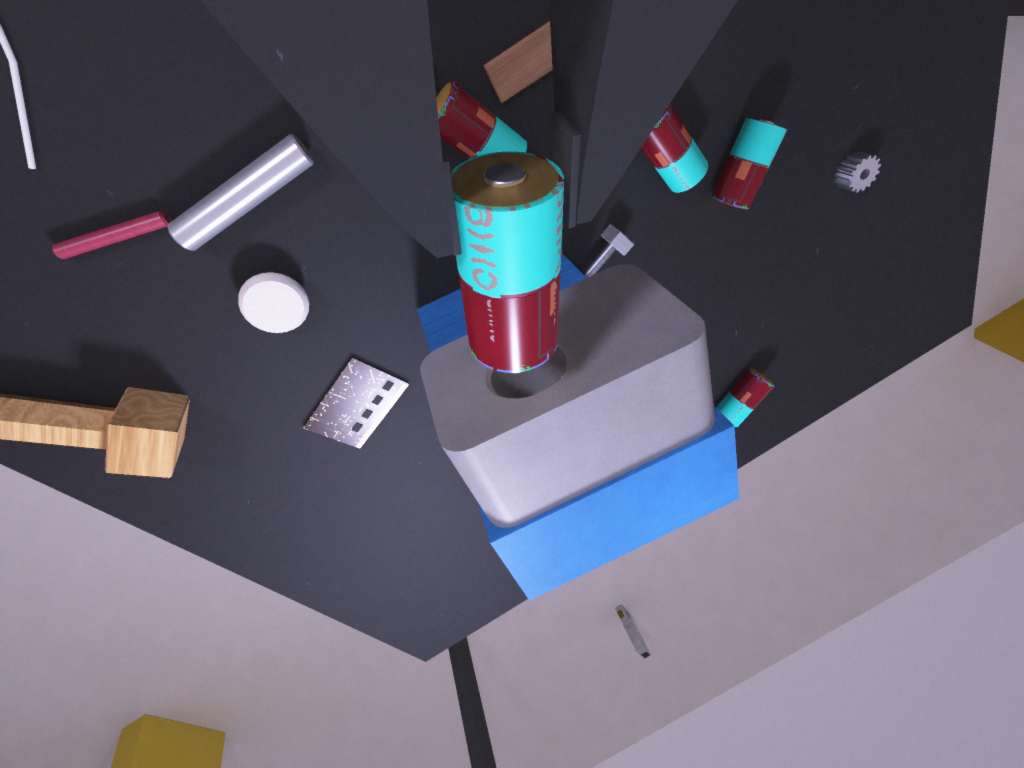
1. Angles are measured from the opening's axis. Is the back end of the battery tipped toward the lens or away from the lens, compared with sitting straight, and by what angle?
Toward the lens, 12°
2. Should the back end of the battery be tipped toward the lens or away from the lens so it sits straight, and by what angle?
Away from the lens, 12°
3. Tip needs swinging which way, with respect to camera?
Toward the camera.
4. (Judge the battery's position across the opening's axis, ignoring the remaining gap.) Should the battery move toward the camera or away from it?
away
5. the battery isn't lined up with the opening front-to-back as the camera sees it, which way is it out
forward, toward the camera
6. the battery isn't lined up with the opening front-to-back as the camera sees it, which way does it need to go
back, away from the camera
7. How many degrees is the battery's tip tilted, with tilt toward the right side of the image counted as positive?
-14°
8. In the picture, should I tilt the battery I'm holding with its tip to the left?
No
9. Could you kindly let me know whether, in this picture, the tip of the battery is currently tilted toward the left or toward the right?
The tip is tilted toward the left.
